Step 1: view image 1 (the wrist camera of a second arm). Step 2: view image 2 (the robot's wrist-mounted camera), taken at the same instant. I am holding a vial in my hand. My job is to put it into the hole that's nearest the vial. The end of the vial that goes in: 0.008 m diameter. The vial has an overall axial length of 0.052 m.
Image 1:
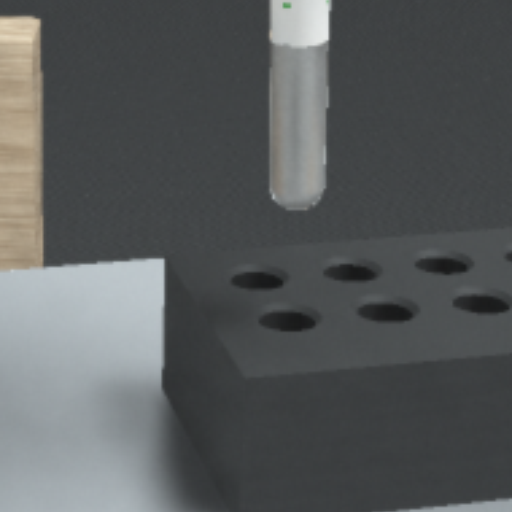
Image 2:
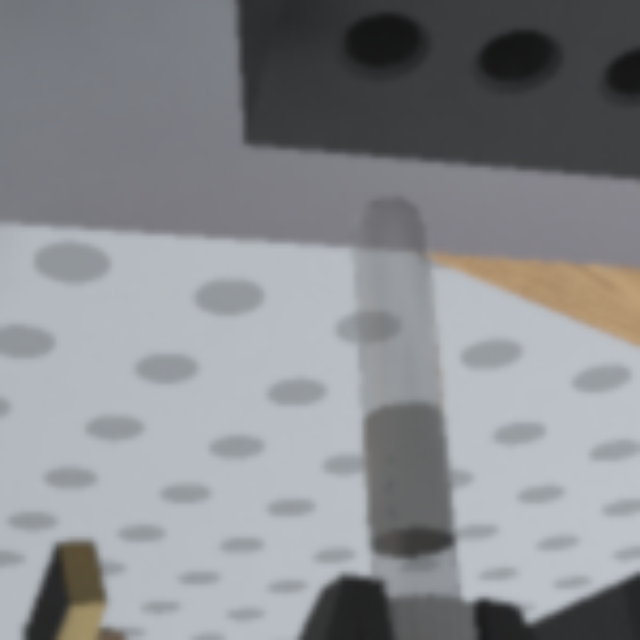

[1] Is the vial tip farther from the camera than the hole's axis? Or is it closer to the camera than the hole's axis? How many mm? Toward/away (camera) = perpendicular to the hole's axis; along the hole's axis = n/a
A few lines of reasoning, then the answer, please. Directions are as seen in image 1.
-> Image 1: tip at x=296, y=208, hole at x=287, y=316
Image 2: tip at x=387, y=205, hole at x=383, y=47
Let g be the gap along the axis, d the offset away from image 1's camera, and s the offset to the right in image 1
s ≈ 0.5 mm
In image 1 it looks 15.8 mm out along the axis: 0.91 g + 0.41 d = 15.8
In image 2 it looks 15.7 mm out along the axis: 0.75 g - 0.51 d + 0.42 s = 15.7
Solving: g = 18.7 mm, d = -2.9 mm
Final answer: Closer, 2.9 mm
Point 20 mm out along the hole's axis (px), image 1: x=294, y=192
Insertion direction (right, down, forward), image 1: [0.01, 0.91, 0.40]
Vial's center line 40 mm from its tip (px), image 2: x=414, y=564
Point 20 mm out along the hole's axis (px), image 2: x=401, y=200
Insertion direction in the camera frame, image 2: [-0.08, -0.92, 0.39]
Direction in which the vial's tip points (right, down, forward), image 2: [-0.05, -0.91, 0.41]
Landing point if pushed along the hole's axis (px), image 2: x=372, y=65
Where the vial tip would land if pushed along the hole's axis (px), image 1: x=290, y=324

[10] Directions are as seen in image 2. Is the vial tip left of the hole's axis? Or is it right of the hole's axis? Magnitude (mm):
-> Left, 1.4 mm
